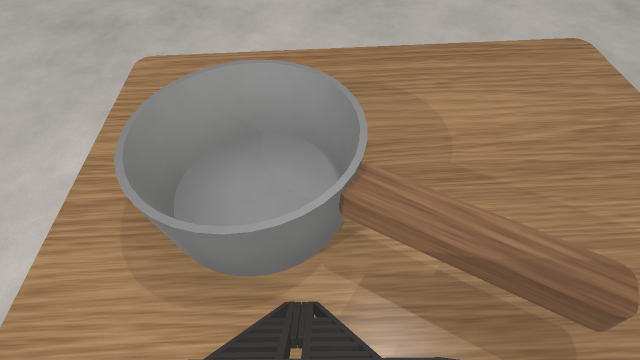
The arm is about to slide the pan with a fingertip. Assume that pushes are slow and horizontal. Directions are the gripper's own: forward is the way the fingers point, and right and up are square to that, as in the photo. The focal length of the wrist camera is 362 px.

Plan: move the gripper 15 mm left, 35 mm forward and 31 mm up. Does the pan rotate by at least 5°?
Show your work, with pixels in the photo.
The push goes from (301, 306) to (272, 209).
In the photo, it goes mostly up.
The center of mass is at (266, 176). Projected to the push's height, it's at (264, 166).
The push's line passes through the center of mass.
Pushing up, through the center of mass, slides it with almost no turn.
Answer: No
